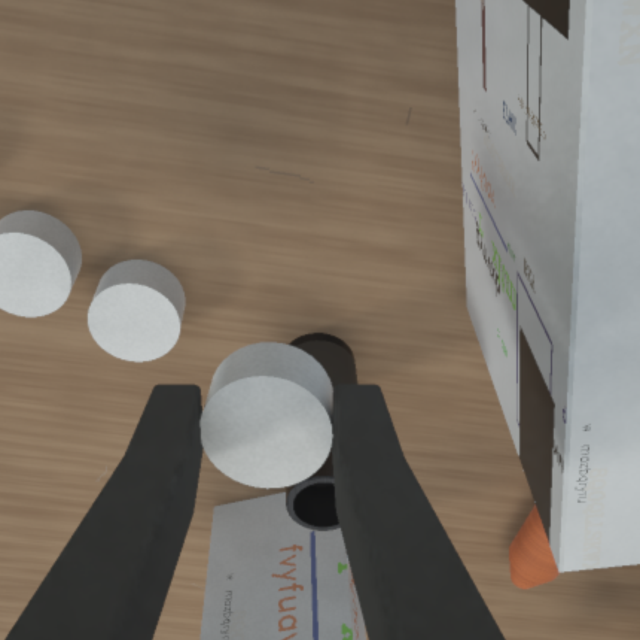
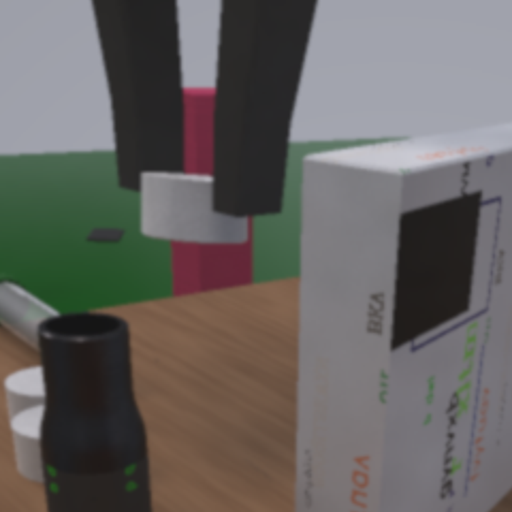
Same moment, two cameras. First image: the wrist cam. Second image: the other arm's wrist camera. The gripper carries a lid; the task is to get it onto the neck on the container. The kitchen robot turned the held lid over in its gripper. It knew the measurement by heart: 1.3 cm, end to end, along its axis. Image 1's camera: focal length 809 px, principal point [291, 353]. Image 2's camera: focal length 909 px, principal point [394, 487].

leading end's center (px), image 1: [271, 396]
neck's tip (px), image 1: [324, 505]
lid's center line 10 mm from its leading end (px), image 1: [267, 425]
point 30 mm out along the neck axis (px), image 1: [329, 616]
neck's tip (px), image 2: [83, 324]
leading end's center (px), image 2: [195, 237]
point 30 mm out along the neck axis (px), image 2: [68, 163]
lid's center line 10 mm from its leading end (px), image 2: [195, 191]
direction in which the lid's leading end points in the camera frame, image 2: [-0.09, 0.93, 0.35]
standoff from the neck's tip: 9.8 mm
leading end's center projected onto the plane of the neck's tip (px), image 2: [196, 279]
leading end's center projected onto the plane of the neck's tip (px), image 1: [272, 366]
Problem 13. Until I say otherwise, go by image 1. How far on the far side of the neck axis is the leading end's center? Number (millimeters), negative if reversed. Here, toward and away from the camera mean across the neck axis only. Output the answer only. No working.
-38.6
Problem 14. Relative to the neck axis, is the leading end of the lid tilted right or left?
right
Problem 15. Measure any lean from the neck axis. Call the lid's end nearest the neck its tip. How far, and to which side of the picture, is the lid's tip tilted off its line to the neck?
4° to the right
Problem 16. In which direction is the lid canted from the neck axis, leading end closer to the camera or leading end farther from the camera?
farther
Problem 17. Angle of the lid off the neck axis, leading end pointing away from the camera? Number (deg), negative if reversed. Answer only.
7
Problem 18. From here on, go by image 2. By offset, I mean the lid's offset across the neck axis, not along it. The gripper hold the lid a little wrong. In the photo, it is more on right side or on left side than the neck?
Right side
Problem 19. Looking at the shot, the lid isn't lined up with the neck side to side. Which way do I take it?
Left
